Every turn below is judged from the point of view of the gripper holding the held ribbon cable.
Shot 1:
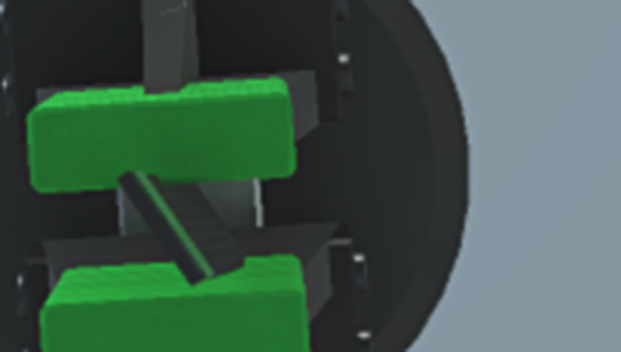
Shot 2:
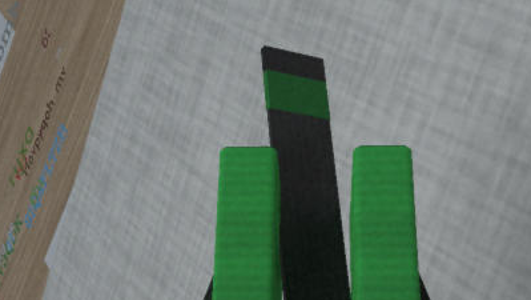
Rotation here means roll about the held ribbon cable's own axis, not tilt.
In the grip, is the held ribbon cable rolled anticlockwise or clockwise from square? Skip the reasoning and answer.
clockwise
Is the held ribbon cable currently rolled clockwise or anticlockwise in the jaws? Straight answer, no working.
clockwise
